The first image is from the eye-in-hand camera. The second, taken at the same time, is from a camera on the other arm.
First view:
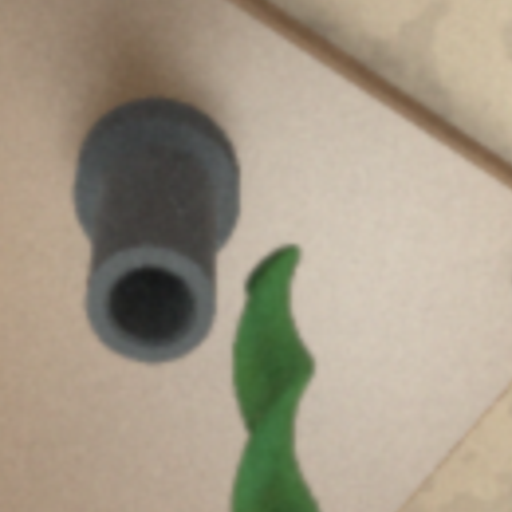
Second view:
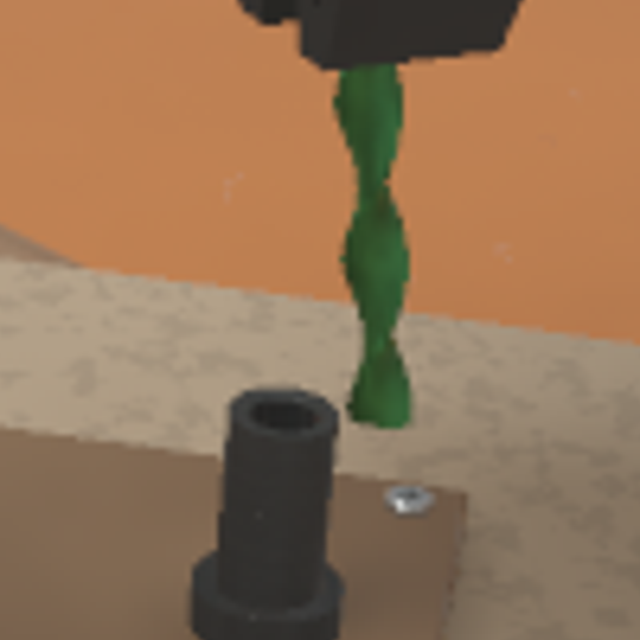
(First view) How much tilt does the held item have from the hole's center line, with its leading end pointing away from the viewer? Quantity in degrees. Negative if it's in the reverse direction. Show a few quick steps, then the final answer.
Leading end at (272, 271)
20 mm back along its center line: (275, 465)
If it were straight, that would be at (280, 431)
The difference has a component of 35.3 px away from the viewer
At about 13.38 px/mm, that's 35.3 / 13.38 = 2.6 mm
Its tail end leans asin(2.6 / 20) = 7° that way, so its leading end points toward the viewer
Answer: -7

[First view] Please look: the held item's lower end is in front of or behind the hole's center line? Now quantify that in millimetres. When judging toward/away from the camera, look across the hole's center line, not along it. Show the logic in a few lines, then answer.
The first view: leading end at (272, 271), hole at (150, 306)
The second view: leading end at (380, 420), hole at (283, 412)
Let g be the gap along the axis, d the offset away from the first view's camera, and s the offset to the right in the first view
s ≈ 8.8 mm
In the first view it looks -3.1 mm out along the axis: 0.5 g + 0.87 d - 0.06 s = -3.1
In the second view it looks 0.1 mm out along the axis: 0.89 g - 0.21 d - 0.41 s = 0.1
Solving: g = 3.1 mm, d = -4.7 mm
Answer: In front, 4.7 mm

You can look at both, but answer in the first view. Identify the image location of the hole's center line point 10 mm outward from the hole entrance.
(146, 380)

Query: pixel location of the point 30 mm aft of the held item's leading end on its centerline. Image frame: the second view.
(368, 98)

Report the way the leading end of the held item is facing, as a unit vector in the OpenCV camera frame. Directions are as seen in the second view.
[0.10, 0.80, 0.59]

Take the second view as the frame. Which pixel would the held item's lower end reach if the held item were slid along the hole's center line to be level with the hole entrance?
(377, 452)

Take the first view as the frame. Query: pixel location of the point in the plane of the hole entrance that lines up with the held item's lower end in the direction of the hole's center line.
(271, 250)
